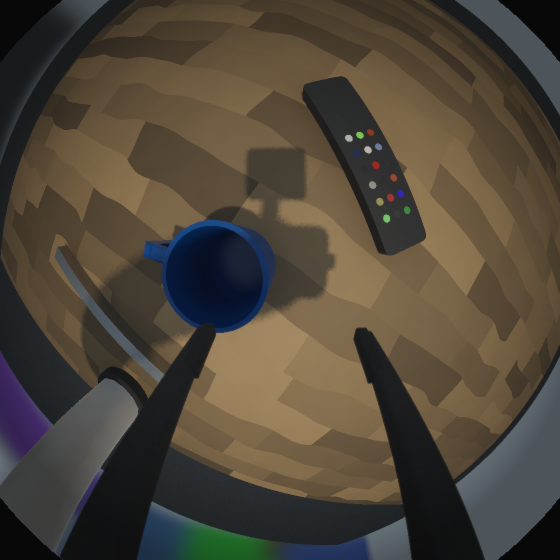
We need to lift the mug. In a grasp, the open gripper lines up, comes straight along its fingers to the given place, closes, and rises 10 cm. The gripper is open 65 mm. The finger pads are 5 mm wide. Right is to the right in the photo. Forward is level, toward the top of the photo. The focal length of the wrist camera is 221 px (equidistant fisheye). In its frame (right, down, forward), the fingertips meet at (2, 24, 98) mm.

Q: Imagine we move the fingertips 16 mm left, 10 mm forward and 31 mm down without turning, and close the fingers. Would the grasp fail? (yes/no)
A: yes
